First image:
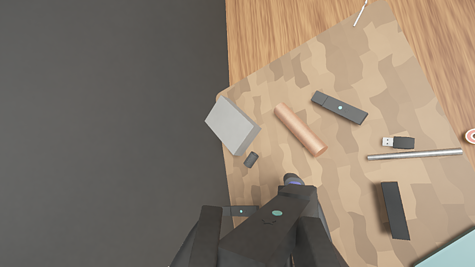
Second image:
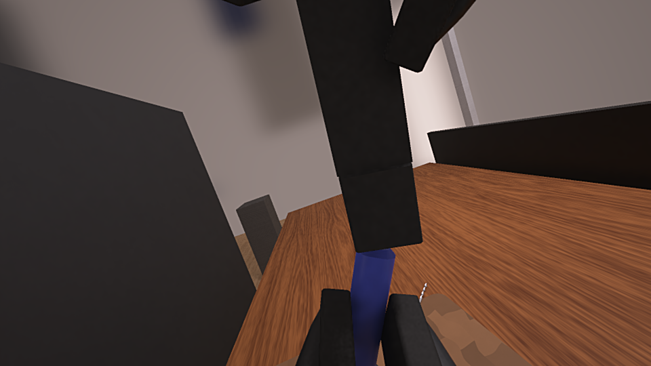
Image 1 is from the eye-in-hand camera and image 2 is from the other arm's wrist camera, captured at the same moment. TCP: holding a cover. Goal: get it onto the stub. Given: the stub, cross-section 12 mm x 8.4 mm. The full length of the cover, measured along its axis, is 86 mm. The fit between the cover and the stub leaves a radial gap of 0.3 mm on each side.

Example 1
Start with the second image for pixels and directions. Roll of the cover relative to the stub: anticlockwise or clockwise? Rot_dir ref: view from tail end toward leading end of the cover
anticlockwise

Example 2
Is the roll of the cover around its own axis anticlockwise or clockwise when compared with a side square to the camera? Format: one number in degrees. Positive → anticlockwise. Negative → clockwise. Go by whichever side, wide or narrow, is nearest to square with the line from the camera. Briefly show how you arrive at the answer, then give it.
Across its leading end, its midline runs from (355, 239) to (417, 229)
Square to the camera, that would run from (355, 239) to (417, 230)
So it's rolled about 1° anticlockwise
Final answer: 1

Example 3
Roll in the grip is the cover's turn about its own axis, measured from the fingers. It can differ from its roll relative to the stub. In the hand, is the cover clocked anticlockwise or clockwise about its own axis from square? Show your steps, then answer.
Across its leading end, its midline runs from (355, 239) to (417, 229)
Square in the fingers, that would run from (355, 237) to (418, 232)
So it's rolled about 9° anticlockwise
Final answer: anticlockwise

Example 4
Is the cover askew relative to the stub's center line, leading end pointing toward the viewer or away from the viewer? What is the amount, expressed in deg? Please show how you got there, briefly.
If it were straight, the cover would be seen about 70° from end-on
It's seen about 59° from end-on
Its tail end leans 70 - 59 = 11° toward the viewer, so its leading end points away from the viewer
Final answer: away, 11 degrees

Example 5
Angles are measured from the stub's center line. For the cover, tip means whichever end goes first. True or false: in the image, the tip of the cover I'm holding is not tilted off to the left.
True
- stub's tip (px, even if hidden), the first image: (298, 193)
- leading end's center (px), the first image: (302, 195)
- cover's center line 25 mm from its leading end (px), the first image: (291, 207)
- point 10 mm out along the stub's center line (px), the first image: (300, 196)
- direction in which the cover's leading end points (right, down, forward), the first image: [0.52, -0.02, 0.85]
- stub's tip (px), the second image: (376, 245)
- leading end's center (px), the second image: (385, 235)
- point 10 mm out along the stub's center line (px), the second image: (381, 214)
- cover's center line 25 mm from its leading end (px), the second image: (371, 156)
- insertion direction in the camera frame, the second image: [-0.11, 0.97, 0.20]
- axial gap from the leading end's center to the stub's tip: 4.1 mm
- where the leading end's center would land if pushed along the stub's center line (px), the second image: (383, 247)
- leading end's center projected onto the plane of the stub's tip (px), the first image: (301, 194)
